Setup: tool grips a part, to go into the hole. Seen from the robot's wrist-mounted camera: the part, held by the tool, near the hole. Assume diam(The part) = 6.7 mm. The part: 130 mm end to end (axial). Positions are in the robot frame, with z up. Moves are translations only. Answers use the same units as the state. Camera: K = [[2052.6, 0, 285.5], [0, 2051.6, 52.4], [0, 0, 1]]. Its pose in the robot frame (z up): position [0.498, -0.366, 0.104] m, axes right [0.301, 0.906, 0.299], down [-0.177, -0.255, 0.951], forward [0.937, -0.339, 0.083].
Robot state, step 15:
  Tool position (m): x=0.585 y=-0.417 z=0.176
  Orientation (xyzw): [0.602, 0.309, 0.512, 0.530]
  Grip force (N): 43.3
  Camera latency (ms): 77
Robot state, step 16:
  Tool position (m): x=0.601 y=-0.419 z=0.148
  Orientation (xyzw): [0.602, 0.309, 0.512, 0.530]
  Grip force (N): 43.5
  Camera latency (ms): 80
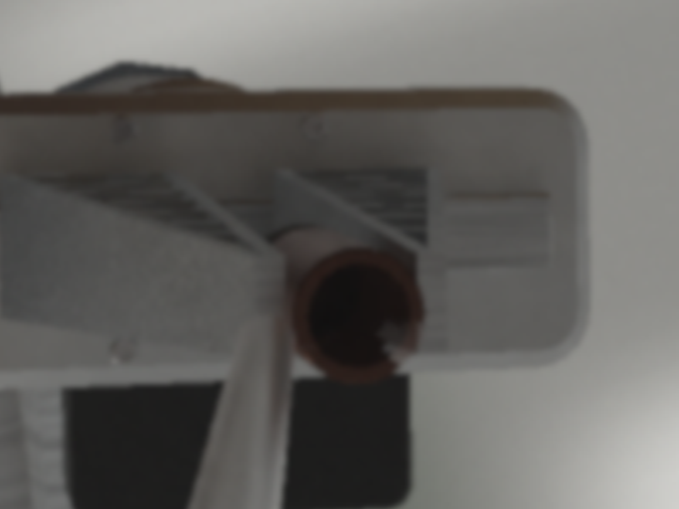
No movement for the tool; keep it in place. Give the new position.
x=0.601 y=-0.419 z=0.148
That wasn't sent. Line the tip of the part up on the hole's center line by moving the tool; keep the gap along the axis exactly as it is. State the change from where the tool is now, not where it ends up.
x=0.007 y=0.012 z=0.003
